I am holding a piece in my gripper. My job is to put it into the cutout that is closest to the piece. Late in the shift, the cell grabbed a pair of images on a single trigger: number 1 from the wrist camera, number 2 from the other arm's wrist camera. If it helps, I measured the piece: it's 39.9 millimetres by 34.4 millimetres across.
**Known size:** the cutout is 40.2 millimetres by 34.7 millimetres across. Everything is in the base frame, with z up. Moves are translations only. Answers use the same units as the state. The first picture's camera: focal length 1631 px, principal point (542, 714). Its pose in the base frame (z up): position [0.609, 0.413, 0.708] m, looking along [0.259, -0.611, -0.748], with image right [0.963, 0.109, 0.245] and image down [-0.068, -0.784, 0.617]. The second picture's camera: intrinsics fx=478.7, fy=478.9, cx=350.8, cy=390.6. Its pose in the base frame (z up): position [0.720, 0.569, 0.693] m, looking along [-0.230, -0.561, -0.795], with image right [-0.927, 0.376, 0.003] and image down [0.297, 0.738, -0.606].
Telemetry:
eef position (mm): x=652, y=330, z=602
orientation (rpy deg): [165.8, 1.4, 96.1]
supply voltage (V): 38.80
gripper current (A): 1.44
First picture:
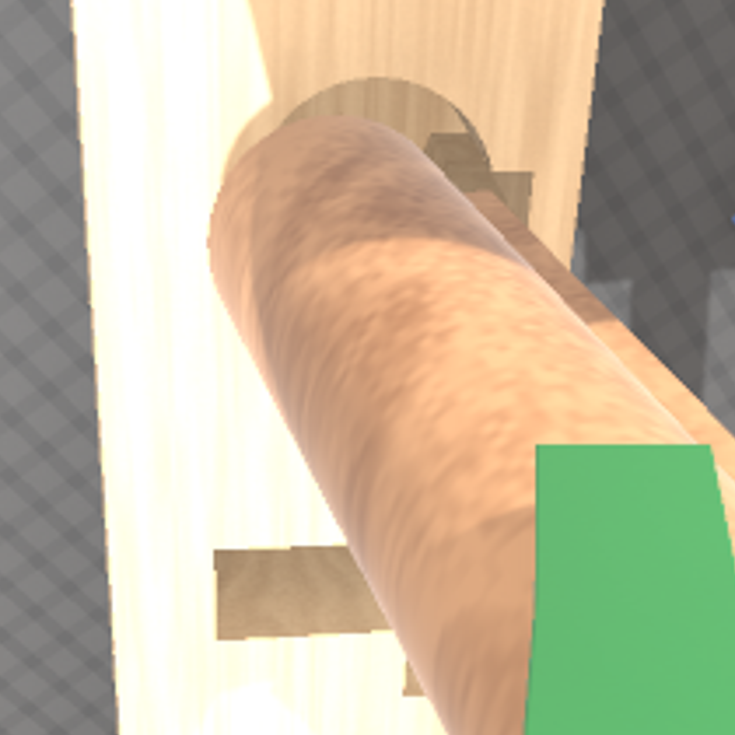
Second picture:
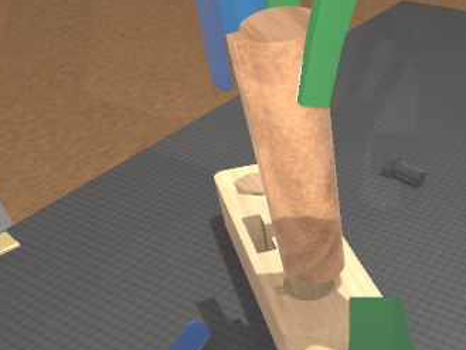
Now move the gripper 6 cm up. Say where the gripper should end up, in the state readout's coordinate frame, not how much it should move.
x=652, y=330, z=662
